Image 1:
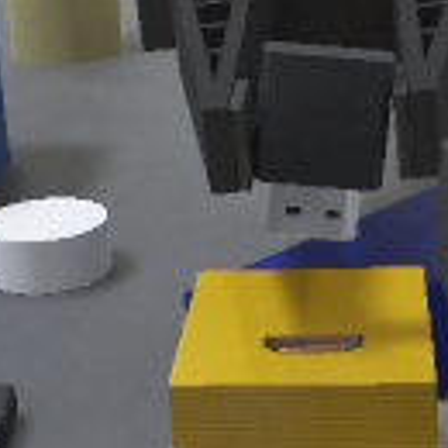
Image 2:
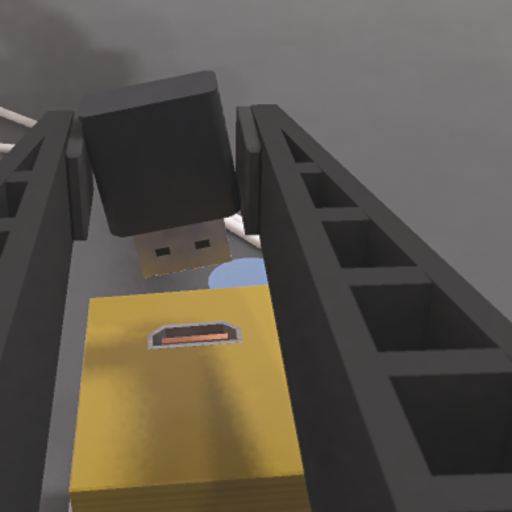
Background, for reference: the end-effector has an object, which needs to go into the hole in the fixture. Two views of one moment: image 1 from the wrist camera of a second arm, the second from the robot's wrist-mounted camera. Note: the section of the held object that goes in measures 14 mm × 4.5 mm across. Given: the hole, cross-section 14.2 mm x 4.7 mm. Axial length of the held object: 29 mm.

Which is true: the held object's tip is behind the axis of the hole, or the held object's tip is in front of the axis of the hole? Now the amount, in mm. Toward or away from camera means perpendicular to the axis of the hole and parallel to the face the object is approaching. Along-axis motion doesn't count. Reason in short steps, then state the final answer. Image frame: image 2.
Image 2: tip at (187, 262), hole at (194, 334)
Image 1: tip at (311, 234), hole at (313, 344)
Let g be the gap along the axis, d the offset away from image 2's camera, and s the offset to the right in image 2
s ≈ -0.2 mm
In image 2 it looks 11.1 mm out along the axis: 0.8 g + 0.6 d = 11.1
In image 1 it looks 17.4 mm out along the axis: 0.91 g - 0.42 d + 0.02 s = 17.4
Solving: g = 17.1 mm, d = -4.3 mm
So: 4.3 mm in front
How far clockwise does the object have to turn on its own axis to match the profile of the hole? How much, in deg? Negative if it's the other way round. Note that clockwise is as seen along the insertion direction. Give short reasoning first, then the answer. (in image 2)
Across its tip, its midline runs from (143, 270) to (231, 254)
Matched to the hole, that would run from (143, 270) to (231, 254)
So it's rolled about 0°
So: 0
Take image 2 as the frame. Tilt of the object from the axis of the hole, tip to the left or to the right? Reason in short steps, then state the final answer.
Tip at (187, 262)
20 mm back along its center line: (160, 151)
If it were straight, that would be at (178, 146)
The difference has a component of 17.3 px to the left
At about 6.81 px/mm, that's 17.3 / 6.81 = 2.5 mm
Its rear end leans asin(2.5 / 20) = 7° that way, so its tip points to the right
So: right
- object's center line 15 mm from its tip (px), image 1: (320, 143)
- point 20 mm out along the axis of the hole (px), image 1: (308, 226)
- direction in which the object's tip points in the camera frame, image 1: [-0.06, 0.94, 0.33]
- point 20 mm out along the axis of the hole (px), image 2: (186, 232)
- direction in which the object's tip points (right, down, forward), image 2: [0.20, 0.86, 0.46]
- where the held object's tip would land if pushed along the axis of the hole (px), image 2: (194, 350)
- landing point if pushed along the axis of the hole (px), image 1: (314, 332)
